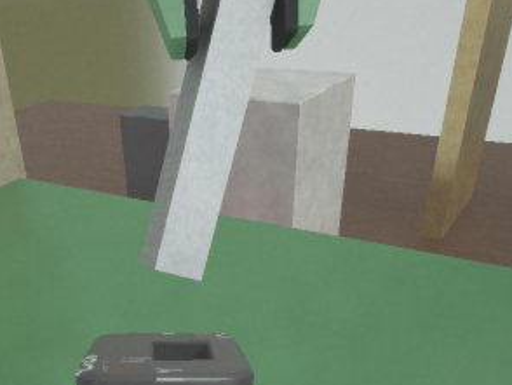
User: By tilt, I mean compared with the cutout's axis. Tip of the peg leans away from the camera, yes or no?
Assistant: No
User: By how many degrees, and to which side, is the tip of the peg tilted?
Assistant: 14° to the left
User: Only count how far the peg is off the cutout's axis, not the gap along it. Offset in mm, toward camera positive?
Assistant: -7.5 mm
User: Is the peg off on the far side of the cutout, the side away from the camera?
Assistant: Yes
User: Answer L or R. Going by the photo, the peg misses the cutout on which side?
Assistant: L
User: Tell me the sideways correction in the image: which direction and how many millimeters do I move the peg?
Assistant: Right, 2.4 mm
